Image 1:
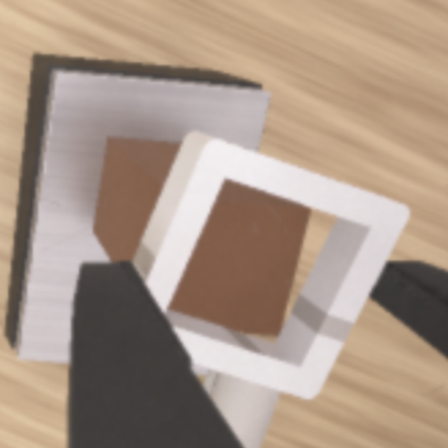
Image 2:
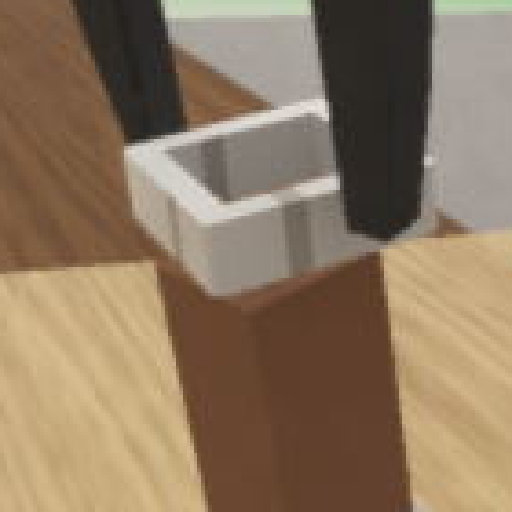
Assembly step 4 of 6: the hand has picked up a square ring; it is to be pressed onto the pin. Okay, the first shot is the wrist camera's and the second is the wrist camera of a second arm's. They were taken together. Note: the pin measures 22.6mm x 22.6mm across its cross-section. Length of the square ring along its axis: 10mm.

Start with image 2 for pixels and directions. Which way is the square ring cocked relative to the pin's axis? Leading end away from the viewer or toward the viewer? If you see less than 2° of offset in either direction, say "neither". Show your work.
If it were straight, the square ring would be seen about 65° from end-on
It's seen about 66° from end-on
Its back end leans 66 - 65 = 1° away from the viewer, so its leading end points toward the viewer
Answer: neither
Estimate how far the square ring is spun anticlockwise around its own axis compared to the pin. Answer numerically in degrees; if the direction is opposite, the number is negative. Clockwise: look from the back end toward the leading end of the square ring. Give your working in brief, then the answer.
Across its leading end, its midline runs from (169, 254) to (383, 193)
Matched to the pin, that would run from (182, 263) to (368, 185)
So it's rolled about 13° clockwise
Answer: -13
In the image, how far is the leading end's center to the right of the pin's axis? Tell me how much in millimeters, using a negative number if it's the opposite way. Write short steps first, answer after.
Leading end at (279, 222), pin at (265, 255)
Gap along the axis ≈ 3.8 mm
Pushed straight on, it lands at (283, 247)
Its miss has a component of 18.9 px to the right
Scale that way ≈ 7.21 px/mm
Offset = 18.9 / 7.21 = 2.6 mm
Answer: 2.6
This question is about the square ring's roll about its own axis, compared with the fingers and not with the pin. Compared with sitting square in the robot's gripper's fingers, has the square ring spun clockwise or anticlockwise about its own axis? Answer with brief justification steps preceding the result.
Across its leading end, its midline runs from (169, 254) to (383, 193)
Square in the fingers, that would run from (189, 266) to (361, 183)
So it's rolled about 19° clockwise
Answer: clockwise
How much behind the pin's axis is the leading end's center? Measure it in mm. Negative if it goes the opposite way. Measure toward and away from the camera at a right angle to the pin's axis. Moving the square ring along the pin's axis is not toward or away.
1.7
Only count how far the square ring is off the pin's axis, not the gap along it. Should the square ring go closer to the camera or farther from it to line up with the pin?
Closer
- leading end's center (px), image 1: (240, 257)
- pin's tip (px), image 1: (228, 268)
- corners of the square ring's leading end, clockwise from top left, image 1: (188, 128), (378, 194), (288, 375), (108, 318)
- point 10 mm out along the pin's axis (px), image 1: (248, 288)
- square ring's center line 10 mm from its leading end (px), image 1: (263, 275)
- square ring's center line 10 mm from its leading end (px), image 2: (271, 155)
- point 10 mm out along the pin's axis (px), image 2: (254, 190)
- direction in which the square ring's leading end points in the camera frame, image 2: [0.09, 0.91, 0.41]
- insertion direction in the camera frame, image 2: [0.13, 0.90, 0.43]
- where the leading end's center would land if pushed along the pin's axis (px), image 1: (232, 251)
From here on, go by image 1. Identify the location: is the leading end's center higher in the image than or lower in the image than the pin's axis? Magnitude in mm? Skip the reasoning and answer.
higher, 3.1 mm
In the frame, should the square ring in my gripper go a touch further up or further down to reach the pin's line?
down
